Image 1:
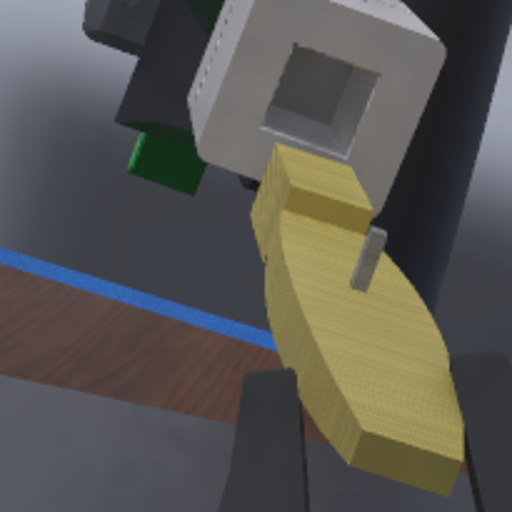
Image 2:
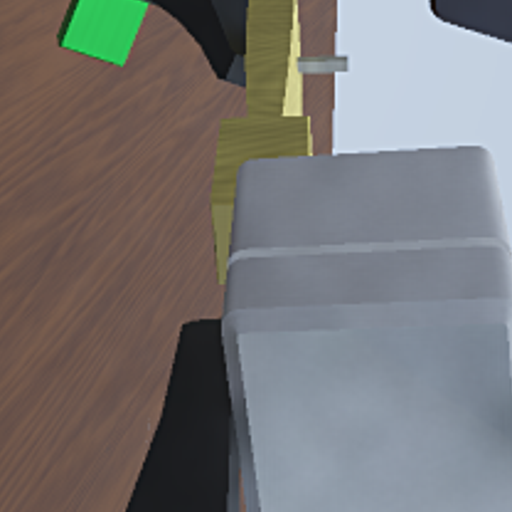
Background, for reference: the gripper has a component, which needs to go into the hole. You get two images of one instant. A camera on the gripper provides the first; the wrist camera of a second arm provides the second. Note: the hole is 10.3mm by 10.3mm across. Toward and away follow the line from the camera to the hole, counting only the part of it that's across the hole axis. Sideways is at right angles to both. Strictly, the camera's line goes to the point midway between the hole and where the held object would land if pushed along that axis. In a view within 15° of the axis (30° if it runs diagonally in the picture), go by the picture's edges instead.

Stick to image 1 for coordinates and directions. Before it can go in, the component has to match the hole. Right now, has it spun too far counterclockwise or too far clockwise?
counterclockwise
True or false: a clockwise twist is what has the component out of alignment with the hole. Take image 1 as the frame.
False
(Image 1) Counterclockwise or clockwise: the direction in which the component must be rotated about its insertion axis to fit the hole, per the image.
clockwise
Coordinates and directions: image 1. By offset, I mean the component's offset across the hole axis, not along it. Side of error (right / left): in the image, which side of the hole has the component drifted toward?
Left
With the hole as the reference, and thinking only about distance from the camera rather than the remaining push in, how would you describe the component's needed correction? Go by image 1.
Closer to the camera
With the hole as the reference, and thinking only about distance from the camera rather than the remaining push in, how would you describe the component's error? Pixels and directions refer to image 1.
Further from the camera than the target
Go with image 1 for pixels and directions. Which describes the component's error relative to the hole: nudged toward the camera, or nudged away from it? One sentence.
It's nudged away from the camera.
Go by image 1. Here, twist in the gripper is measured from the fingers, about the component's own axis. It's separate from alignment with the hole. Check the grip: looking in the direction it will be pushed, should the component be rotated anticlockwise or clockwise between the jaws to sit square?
It should be rotated anticlockwise between the jaws.
